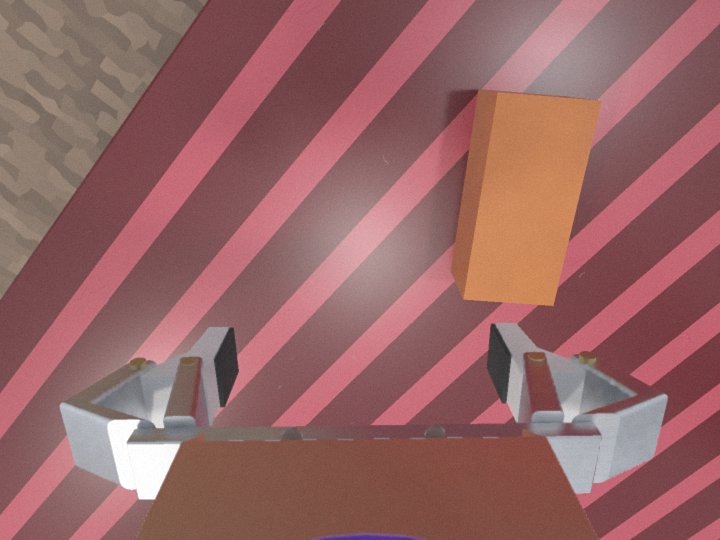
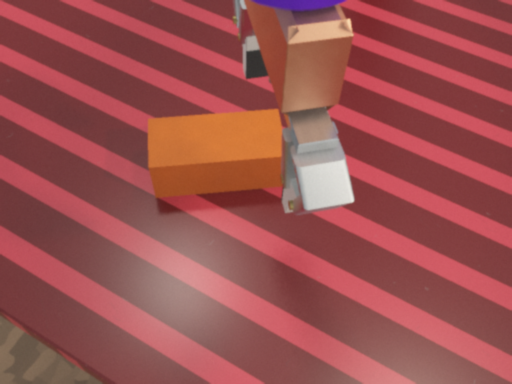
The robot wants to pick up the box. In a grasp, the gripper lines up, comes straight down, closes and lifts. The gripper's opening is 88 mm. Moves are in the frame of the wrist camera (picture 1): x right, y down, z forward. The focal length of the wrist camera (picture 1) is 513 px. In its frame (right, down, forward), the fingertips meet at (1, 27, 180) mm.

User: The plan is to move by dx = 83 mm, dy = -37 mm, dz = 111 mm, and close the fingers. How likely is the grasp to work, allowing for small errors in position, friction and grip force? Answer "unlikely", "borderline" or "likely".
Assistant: likely

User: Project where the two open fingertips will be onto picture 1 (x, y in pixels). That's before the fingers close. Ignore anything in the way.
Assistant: (430, 254) and (585, 251)

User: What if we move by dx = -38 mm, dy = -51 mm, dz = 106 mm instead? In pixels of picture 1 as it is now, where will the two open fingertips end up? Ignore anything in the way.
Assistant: (213, 229) and (371, 226)

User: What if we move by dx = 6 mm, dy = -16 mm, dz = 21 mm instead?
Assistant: (264, 299) and (490, 296)

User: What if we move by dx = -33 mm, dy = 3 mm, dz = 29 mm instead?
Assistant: (172, 345) and (389, 342)

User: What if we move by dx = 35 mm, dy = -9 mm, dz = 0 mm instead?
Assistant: (338, 323) and (589, 319)

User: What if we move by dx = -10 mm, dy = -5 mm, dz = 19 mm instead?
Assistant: (222, 327) and (449, 324)

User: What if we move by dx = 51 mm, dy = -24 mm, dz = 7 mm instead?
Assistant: (382, 281) and (625, 278)

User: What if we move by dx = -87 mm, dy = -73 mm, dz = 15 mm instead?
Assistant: (16, 151) and (248, 147)
